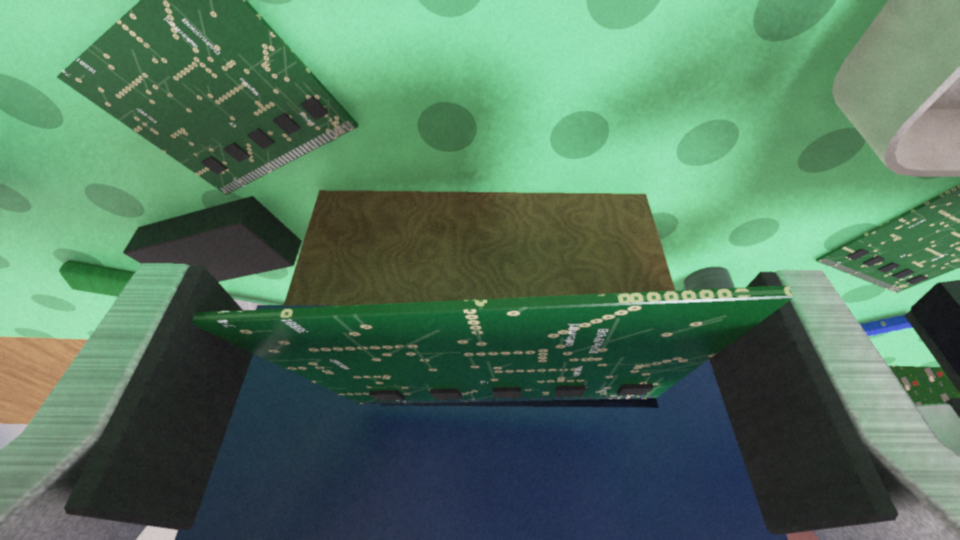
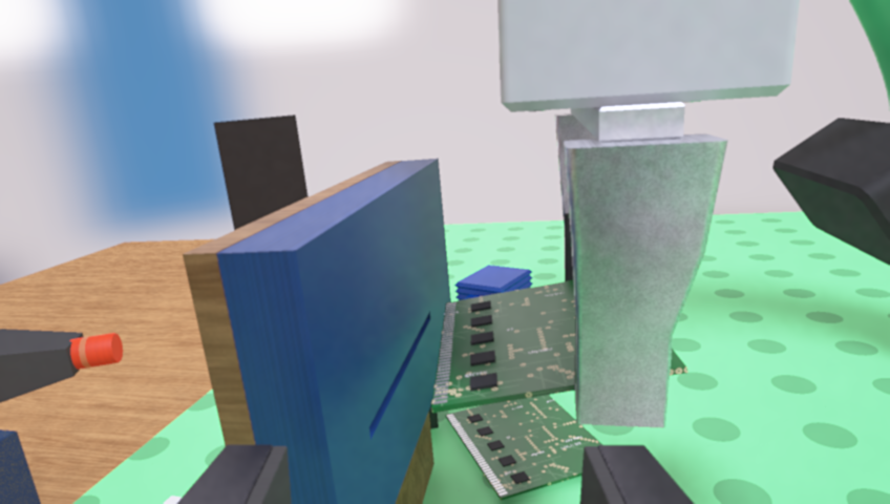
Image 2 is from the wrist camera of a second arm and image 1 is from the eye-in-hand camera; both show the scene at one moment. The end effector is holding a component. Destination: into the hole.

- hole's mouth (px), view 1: (519, 400)
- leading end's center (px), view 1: (502, 398)
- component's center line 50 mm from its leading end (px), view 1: (481, 336)
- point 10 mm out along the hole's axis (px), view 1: (522, 388)
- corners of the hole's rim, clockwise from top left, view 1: (381, 393), (655, 395), (658, 407), (380, 405)
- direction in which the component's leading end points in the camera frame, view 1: [0.11, 0.46, 0.88]
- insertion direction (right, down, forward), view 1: [-0.01, 0.57, 0.82]
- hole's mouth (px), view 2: (406, 361)
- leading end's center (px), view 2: (440, 346)
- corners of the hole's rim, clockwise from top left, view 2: (430, 310), (430, 319), (370, 439), (369, 427)
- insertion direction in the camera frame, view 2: [-0.98, 0.04, 0.20]
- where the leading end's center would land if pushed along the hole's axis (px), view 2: (409, 347)
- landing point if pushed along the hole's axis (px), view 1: (500, 409)
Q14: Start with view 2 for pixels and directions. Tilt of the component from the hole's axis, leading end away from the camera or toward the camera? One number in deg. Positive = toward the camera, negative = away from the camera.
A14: 3.2
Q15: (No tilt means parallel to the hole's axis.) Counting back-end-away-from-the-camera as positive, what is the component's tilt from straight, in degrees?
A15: 3.2 degrees
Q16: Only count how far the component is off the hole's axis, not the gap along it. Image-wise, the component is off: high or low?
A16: High
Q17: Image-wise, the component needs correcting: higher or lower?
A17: Lower
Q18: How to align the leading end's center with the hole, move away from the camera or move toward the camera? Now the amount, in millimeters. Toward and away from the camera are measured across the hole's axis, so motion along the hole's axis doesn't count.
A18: toward, 3.7 mm
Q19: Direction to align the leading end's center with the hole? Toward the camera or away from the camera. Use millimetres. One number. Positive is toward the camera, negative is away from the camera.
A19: 3.7
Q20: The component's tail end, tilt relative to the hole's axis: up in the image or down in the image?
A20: up
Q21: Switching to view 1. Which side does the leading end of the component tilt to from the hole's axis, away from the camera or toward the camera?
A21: away
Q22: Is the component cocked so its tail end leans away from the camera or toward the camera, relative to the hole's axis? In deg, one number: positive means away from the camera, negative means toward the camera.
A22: -8.5
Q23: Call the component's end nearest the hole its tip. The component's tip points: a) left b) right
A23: b
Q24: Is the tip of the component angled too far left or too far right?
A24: Too far right
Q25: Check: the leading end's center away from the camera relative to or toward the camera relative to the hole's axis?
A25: toward
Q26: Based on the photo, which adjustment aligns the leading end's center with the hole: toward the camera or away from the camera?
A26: away
